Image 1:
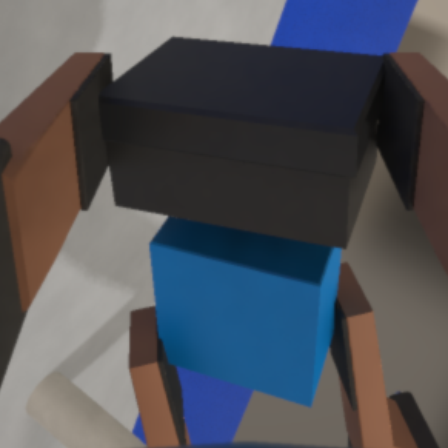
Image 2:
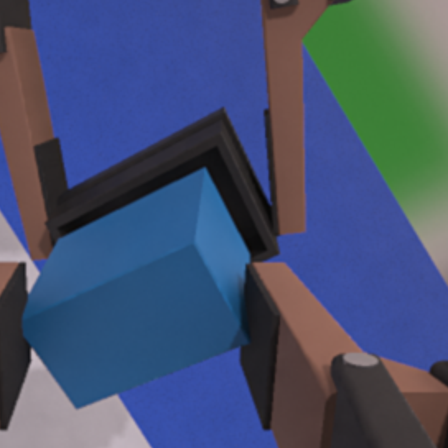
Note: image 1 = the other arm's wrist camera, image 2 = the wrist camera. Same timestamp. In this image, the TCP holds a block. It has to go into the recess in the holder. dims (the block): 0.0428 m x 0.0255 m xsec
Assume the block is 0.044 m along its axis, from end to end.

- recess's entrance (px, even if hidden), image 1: (251, 183)
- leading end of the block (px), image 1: (249, 228)
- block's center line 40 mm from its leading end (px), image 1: (249, 338)
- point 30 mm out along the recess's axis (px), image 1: (255, 279)
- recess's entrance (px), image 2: (161, 239)
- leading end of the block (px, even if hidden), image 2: (153, 245)
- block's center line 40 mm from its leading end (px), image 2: (132, 323)
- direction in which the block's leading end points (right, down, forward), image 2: [0.11, -0.53, 0.84]
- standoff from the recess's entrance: 12 mm
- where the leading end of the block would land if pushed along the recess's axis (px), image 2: (156, 231)
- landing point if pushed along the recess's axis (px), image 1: (247, 189)
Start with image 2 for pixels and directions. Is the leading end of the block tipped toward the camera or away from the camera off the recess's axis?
toward
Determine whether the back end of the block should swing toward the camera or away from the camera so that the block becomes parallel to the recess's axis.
toward
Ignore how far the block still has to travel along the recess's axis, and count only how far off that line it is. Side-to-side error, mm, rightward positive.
-2 mm
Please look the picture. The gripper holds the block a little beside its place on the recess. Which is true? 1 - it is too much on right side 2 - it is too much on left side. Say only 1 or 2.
2
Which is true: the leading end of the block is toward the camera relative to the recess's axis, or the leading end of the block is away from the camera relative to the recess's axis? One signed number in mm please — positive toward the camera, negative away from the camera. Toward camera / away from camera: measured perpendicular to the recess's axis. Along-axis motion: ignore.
2
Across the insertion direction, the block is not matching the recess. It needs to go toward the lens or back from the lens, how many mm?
Back from the lens, 2 mm.
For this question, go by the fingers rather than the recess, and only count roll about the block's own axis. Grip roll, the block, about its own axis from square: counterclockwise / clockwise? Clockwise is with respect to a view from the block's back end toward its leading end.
counterclockwise
